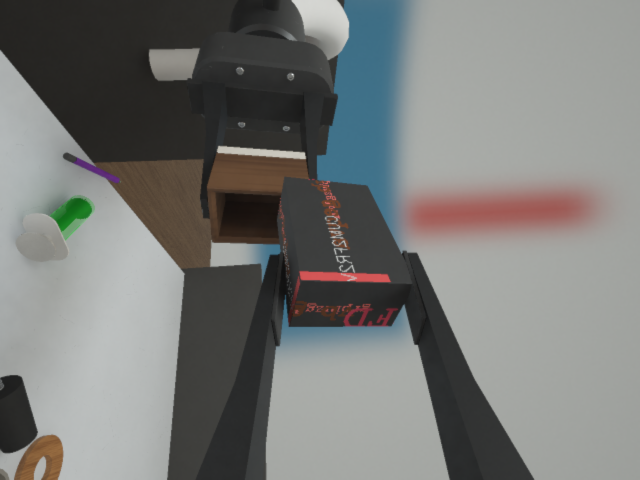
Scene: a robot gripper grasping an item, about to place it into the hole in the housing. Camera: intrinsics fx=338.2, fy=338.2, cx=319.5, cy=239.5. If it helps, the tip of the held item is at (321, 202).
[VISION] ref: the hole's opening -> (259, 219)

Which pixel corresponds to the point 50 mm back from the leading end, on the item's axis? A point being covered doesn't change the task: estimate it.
(343, 278)

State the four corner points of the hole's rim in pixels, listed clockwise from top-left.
(214, 194), (303, 198), (298, 241), (218, 238)

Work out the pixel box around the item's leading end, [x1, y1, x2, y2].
[277, 176, 367, 225]

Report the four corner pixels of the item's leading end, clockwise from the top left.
(284, 176), (367, 185), (353, 225), (277, 219)

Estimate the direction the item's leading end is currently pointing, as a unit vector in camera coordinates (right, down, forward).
[-0.16, -0.65, 0.74]

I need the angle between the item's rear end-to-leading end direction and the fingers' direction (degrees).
9°

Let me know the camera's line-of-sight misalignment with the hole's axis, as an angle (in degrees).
36°

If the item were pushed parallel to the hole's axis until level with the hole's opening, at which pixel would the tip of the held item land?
(319, 194)

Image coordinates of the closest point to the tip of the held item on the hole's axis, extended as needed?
(259, 228)

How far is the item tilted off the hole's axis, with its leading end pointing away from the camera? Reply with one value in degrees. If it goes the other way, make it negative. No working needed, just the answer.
-1

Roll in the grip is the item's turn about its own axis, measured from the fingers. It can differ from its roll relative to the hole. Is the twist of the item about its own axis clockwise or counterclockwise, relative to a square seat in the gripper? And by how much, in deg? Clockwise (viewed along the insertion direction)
clockwise, 13°

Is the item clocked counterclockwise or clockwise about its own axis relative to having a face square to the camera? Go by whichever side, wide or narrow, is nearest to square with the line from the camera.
clockwise

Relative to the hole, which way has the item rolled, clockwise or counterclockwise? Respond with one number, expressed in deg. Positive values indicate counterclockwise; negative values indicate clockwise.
-5

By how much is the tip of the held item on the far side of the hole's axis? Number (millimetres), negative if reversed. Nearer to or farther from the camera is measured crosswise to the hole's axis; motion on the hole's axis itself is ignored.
-13.4

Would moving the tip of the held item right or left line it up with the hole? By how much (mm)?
left, 31.4 mm

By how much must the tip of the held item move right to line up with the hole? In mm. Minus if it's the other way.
-31.4

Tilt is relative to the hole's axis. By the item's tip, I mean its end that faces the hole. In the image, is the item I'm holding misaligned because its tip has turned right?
No

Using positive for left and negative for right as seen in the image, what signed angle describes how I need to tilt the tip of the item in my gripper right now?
-3°
